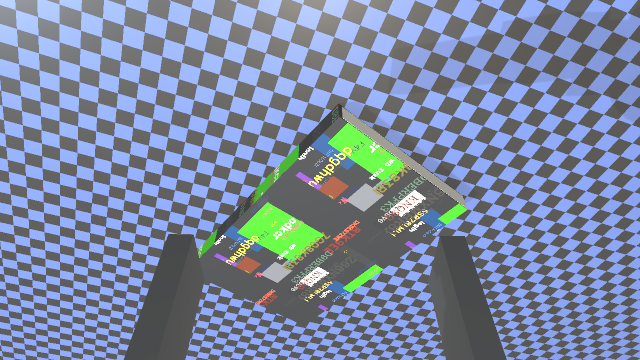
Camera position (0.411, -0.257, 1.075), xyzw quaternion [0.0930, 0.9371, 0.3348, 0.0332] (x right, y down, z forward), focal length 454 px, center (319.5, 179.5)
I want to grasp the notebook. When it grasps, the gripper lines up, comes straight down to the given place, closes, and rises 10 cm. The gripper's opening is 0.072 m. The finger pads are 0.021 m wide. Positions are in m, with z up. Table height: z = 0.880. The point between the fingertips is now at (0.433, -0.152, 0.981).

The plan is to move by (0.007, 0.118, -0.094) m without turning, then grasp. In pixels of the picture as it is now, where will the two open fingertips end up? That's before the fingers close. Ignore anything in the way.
(287, 265) and (401, 266)

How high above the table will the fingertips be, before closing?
0.007 m

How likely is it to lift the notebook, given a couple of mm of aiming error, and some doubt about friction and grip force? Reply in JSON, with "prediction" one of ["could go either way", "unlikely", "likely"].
{"prediction": "unlikely"}

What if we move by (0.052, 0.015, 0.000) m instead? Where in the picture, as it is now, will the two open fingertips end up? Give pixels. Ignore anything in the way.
(73, 302) and (283, 303)

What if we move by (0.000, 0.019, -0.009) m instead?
(225, 269) and (429, 270)

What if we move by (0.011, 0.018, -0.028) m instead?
(205, 233) and (392, 235)

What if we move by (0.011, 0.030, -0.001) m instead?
(201, 313) and (405, 314)

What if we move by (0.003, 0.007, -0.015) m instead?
(208, 236) and (416, 237)

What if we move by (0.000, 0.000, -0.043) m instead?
(223, 168) and (411, 170)

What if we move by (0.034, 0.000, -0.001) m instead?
(99, 267) and (324, 269)
